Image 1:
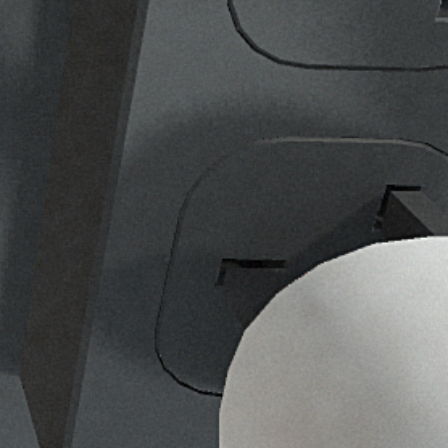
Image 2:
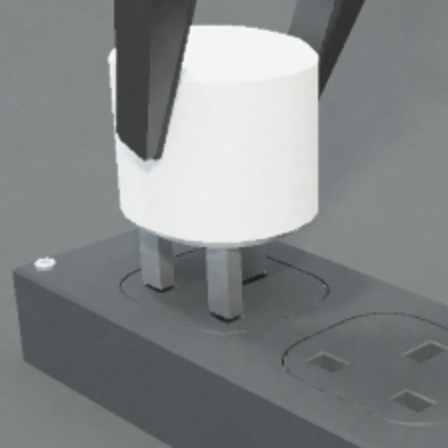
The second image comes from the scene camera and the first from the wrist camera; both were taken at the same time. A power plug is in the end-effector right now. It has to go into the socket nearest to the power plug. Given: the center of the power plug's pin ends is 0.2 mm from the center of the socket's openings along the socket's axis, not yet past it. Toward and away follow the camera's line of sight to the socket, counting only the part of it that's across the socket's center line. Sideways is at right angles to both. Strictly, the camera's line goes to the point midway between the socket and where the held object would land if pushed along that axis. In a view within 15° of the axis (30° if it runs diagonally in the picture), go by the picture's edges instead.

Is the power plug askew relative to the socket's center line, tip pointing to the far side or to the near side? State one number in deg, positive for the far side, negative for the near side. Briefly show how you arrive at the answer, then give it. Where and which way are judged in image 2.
If it were straight, the power plug would be seen about 66° from end-on
It's seen about 66° from end-on
Its rear end leans 66 - 66 = 0°
So: 0

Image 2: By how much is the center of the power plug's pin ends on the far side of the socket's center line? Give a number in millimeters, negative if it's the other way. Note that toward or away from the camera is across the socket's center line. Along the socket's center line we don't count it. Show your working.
Image 2: tip at (223, 286), socket at (224, 286)
Image 1: tip at (308, 278), socket at (307, 276)
Let g be the gap along the axis, d the offset away from image 2's camera, and s the offset to the right in image 2
s ≈ -0.2 mm
In image 2 it looks 0.2 mm out along the axis: 0.91 g + 0.41 d = 0.2
In image 1 it looks -0.1 mm across the axis (right is positive): -0.99 d - 0.16 s = -0.1
Solving: g = 0.2 mm, d = 0.1 mm
So: 0.1

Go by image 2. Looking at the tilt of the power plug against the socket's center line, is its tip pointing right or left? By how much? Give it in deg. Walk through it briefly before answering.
Tip at (223, 286)
50 mm back along its center line: (214, 65)
If it were straight, that would be at (214, 65)
The difference has a component of 0.0 px right
At about 4.89 px/mm, that's 0.0 / 4.89 = 0.0 mm
Its rear end leans asin(0.0 / 50) = 0° that way
So: 0°

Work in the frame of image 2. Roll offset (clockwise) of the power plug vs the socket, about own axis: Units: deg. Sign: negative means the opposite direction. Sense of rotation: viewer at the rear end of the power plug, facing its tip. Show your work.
Across its tip, its midline runs from (184, 301) to (260, 271)
Matched to the socket, that would run from (183, 301) to (260, 271)
So it's rolled about 1° counterclockwise
So: -1
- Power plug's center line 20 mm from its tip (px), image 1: (397, 396)
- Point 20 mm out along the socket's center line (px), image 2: (221, 203)
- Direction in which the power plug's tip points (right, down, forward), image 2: [-0.02, 0.89, 0.45]
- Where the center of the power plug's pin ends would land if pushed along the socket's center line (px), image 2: (223, 286)
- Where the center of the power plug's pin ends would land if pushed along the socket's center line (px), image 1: (307, 277)
